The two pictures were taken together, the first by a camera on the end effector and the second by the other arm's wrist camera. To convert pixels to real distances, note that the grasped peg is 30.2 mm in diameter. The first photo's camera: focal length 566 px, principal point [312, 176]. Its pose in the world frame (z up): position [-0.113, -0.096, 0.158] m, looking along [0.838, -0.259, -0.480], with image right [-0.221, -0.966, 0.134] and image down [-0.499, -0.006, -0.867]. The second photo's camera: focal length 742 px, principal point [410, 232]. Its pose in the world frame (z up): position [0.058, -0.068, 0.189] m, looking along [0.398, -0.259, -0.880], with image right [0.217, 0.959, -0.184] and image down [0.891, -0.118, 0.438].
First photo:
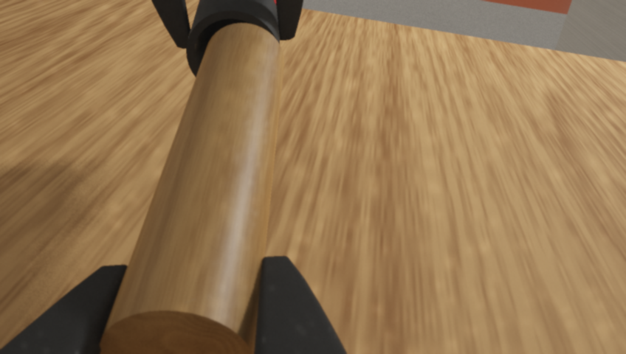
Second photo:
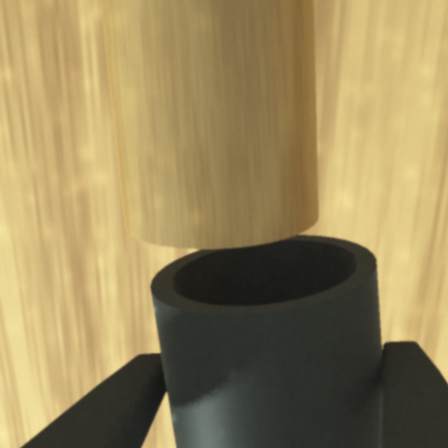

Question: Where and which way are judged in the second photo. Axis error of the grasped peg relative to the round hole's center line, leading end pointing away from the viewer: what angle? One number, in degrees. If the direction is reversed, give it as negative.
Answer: 1
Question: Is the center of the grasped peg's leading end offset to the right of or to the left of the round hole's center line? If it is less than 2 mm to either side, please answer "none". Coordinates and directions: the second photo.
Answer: Left
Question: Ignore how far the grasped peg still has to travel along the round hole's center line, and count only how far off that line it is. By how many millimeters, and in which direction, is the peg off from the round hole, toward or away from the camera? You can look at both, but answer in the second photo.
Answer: 0.9 mm toward the camera
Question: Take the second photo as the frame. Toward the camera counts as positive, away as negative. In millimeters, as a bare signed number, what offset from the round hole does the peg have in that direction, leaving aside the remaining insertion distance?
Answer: 0.9
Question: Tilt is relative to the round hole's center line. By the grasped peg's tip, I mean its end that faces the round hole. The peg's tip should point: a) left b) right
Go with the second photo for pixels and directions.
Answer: b
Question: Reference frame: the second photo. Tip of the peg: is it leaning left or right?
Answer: Left.
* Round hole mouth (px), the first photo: [233, 55]
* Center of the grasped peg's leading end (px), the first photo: [245, 60]
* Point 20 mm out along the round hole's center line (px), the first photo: [230, 79]
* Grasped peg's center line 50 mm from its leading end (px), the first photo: [228, 131]
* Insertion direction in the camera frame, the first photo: [-0.05, -0.61, 0.79]
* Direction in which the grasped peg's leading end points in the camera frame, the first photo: [0.01, -0.61, 0.79]
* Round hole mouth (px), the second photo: [266, 269]
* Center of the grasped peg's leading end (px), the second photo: [224, 218]
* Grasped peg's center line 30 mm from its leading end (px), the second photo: [212, 24]
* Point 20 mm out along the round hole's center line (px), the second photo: [253, 151]
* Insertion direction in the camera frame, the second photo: [0.04, 0.95, 0.31]
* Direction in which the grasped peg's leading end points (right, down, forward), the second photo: [-0.02, 0.95, 0.31]
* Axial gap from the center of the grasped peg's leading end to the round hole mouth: 9.8 mm
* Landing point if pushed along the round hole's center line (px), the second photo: [231, 275]
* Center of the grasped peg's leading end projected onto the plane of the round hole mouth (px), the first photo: [246, 49]
